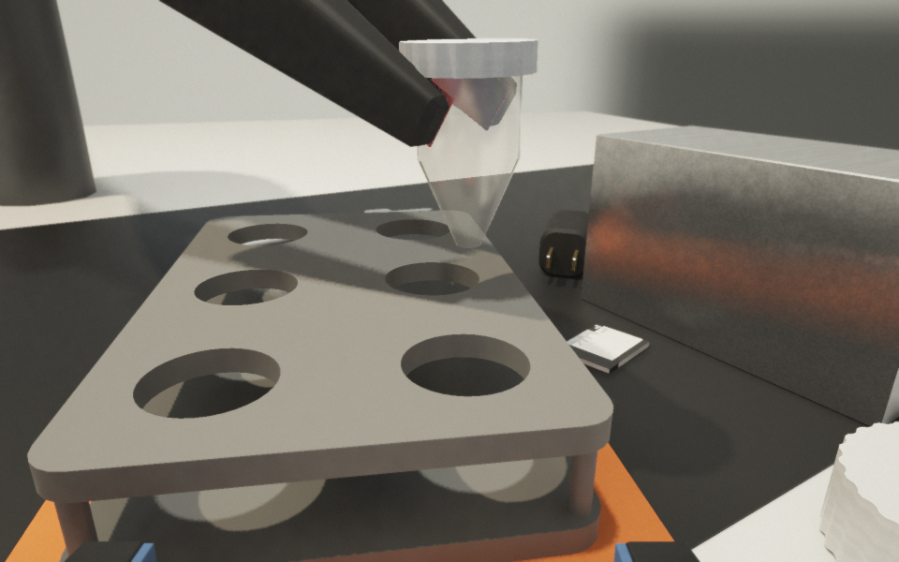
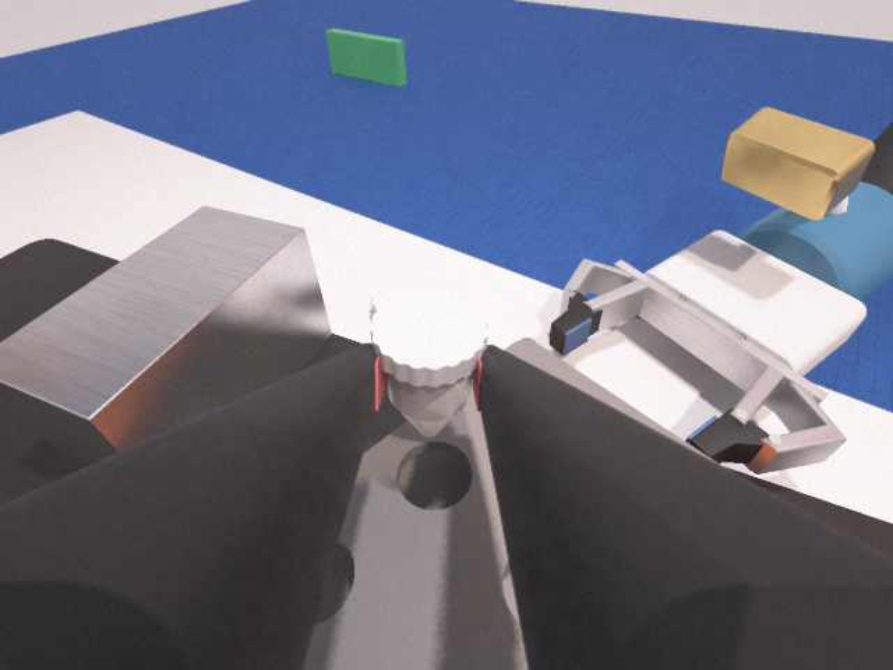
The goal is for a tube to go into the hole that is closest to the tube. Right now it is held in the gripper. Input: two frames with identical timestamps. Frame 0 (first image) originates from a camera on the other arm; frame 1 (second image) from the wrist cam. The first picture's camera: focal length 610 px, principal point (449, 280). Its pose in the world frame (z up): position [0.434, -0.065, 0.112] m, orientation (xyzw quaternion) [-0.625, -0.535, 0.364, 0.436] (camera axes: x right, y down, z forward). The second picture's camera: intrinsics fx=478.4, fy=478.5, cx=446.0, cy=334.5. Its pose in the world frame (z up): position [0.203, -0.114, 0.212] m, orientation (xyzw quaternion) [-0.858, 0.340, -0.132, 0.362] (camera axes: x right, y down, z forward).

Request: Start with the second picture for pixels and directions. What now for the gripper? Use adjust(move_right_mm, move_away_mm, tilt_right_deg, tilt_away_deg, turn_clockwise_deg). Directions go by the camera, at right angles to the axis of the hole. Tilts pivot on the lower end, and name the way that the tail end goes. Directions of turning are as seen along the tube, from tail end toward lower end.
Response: adjust(0.7, -11.7, -3, 0, 0)
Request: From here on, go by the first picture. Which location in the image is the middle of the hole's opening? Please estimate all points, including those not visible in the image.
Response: (432, 277)
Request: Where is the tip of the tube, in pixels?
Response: (468, 244)
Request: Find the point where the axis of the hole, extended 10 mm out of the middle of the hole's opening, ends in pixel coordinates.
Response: (432, 246)
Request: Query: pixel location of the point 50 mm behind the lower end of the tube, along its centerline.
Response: (468, 61)
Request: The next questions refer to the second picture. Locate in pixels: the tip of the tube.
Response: (429, 429)
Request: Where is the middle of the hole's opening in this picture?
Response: (434, 474)
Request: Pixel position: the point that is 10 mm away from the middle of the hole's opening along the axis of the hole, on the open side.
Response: (433, 460)
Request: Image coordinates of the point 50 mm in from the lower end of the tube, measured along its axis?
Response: (429, 336)
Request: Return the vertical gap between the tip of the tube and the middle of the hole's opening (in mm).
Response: 12 mm
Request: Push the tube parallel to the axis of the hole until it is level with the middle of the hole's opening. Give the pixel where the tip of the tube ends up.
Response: (430, 447)
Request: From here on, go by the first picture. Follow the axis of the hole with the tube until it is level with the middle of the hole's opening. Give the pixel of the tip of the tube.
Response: (467, 283)
